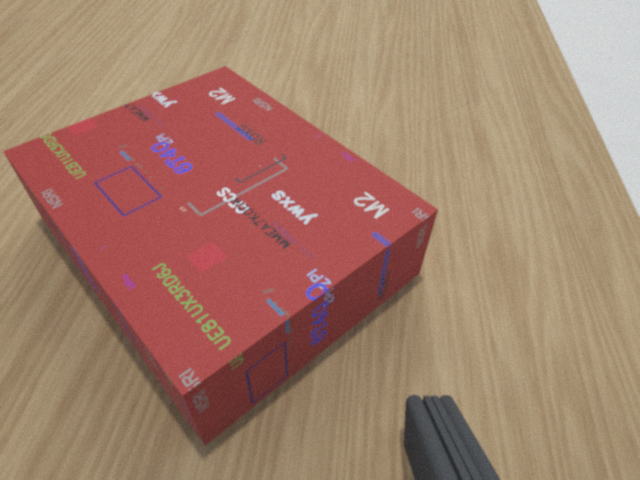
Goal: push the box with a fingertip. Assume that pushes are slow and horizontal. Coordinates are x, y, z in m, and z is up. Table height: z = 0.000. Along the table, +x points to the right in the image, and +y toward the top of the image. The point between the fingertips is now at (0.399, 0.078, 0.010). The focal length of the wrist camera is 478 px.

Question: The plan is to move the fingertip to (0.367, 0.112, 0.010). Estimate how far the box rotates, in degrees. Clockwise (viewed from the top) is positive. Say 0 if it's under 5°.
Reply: 0
